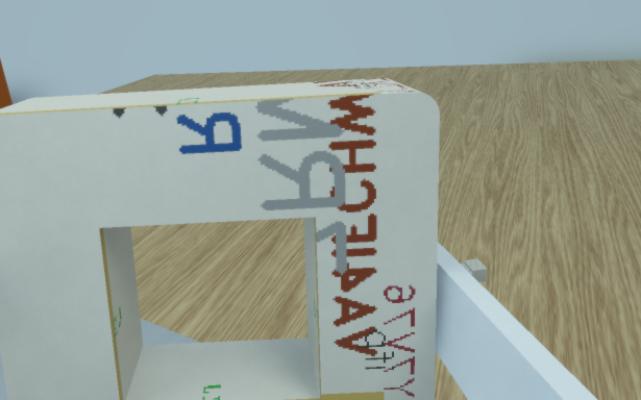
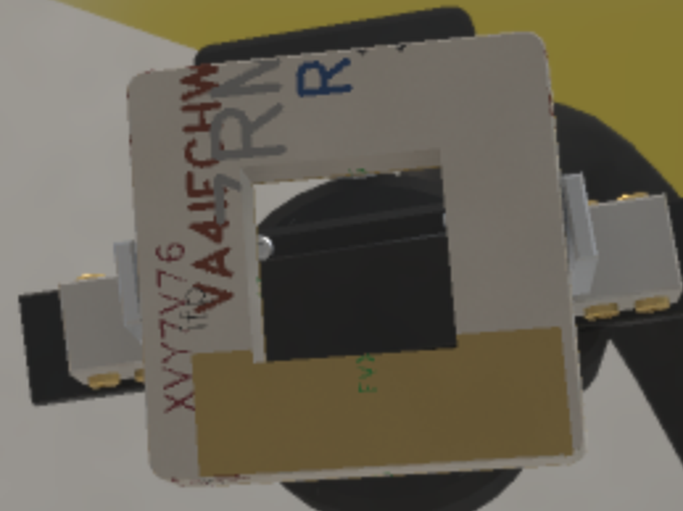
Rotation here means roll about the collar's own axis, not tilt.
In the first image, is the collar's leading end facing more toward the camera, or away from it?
Away
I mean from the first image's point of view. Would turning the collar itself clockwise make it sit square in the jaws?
Yes
